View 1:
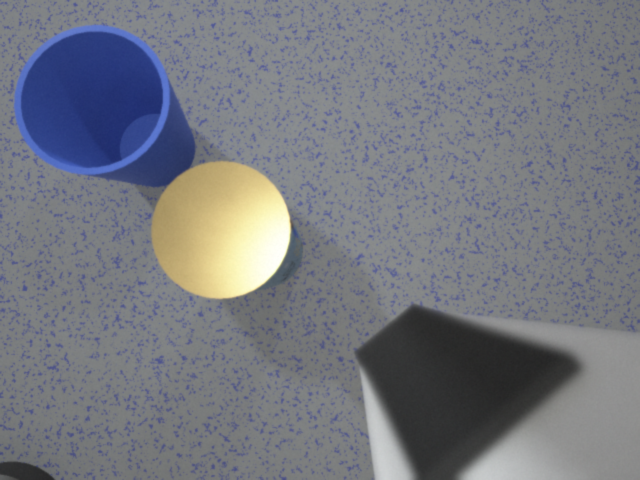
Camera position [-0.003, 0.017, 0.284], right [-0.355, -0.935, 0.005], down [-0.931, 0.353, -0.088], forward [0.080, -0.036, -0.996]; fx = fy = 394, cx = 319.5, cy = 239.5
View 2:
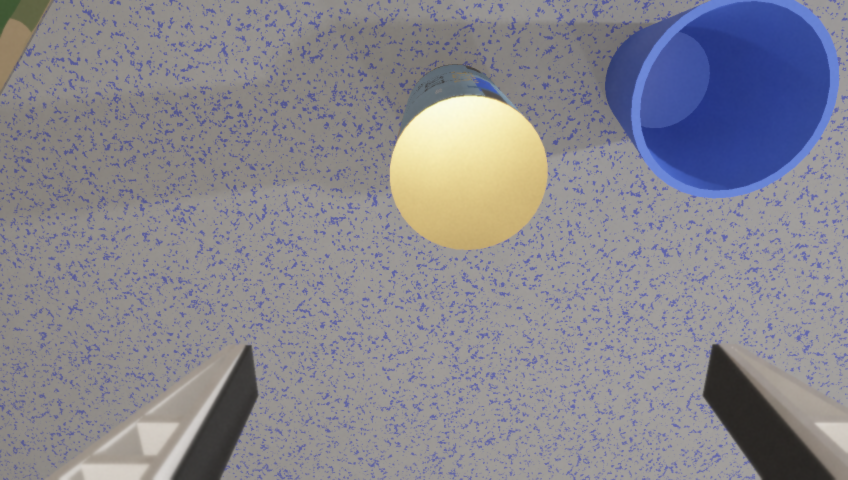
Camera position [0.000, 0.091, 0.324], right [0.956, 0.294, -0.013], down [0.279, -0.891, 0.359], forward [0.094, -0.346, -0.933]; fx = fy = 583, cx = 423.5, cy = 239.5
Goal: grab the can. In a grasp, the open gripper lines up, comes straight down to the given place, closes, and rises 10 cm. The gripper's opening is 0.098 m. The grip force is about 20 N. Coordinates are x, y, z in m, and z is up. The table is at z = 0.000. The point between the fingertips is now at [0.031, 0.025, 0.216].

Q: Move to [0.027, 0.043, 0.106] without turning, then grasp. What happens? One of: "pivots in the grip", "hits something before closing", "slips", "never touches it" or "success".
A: success
